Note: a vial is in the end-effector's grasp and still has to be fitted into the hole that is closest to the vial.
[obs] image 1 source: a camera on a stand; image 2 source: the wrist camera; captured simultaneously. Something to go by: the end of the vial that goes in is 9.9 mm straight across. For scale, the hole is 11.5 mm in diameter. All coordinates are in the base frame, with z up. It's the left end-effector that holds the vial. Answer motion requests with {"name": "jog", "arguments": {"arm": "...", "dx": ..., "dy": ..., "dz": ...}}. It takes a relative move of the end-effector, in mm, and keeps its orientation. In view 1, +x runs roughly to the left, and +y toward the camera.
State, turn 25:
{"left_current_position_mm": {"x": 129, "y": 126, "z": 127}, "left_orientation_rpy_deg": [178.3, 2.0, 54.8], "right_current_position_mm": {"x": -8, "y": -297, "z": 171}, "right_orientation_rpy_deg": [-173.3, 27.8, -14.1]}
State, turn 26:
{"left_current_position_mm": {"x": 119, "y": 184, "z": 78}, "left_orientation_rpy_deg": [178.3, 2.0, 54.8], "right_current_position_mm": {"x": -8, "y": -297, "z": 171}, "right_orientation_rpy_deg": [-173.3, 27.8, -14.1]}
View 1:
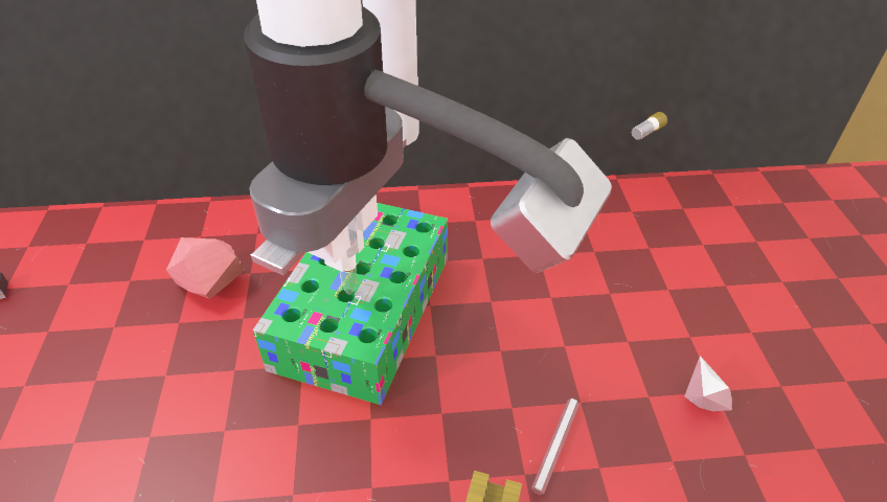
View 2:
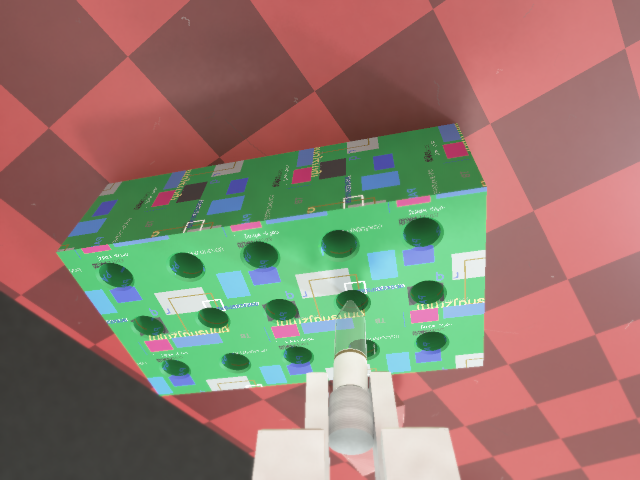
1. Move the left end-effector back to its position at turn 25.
{"name": "jog", "arguments": {"arm": "left", "dx": 10, "dy": -58, "dz": 49}}

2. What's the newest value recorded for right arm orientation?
[-173.3, 27.8, -14.1]

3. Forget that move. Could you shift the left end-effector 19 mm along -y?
{"name": "jog", "arguments": {"arm": "left", "dx": 0, "dy": -19, "dz": 0}}
